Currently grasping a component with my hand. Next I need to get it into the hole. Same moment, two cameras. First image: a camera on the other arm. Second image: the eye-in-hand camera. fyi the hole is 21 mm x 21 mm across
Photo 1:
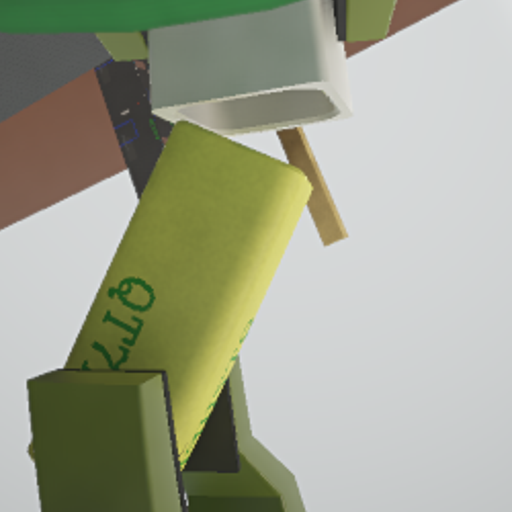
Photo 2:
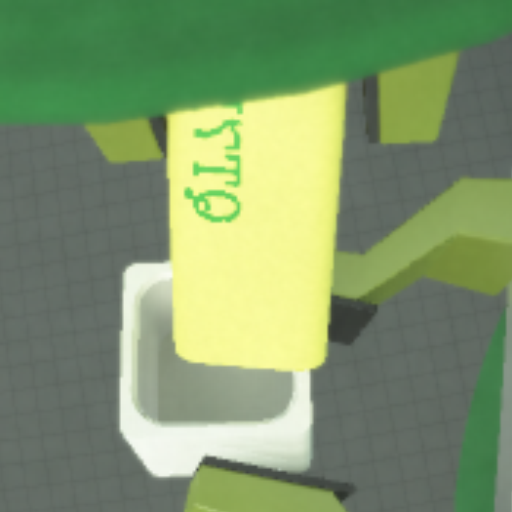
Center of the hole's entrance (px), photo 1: [260, 114]
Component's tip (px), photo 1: [249, 153]
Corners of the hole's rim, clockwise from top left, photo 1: [167, 111], [314, 86], [340, 117], [217, 136]
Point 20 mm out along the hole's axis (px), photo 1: [274, 248]
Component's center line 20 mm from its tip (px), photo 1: [189, 284]
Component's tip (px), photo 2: [254, 322]
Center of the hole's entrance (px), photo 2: [214, 345]
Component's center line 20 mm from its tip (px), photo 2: [258, 188]
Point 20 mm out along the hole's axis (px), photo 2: [198, 287]
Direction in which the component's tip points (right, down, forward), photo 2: [-0.05, 0.86, 0.51]
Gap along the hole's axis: 6.7 mm
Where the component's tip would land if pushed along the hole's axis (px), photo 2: [257, 340]
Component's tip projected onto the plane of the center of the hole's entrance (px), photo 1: [244, 107]

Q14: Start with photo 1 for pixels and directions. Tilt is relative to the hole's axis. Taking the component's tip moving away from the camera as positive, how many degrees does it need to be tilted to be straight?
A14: 4°

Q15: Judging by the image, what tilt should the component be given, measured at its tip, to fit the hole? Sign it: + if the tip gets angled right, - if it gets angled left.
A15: -30°

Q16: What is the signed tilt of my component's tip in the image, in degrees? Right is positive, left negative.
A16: 30°

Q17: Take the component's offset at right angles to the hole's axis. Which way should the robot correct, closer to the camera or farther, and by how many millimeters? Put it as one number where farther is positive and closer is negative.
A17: +5.5 mm

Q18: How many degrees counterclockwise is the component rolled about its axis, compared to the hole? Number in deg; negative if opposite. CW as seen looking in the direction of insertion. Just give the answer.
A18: -7

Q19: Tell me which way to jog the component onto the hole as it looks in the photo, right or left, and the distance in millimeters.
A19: Right, 2.1 millimeters

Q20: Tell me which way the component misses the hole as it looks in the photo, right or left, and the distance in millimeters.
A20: Left, 2.1 millimeters

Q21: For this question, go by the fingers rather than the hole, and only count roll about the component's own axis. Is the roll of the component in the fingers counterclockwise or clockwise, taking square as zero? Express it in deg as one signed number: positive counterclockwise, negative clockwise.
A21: -3

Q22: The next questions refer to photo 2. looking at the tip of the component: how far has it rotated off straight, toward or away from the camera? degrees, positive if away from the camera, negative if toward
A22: -29°

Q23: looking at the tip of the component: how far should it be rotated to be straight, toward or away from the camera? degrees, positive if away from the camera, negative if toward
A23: +29°
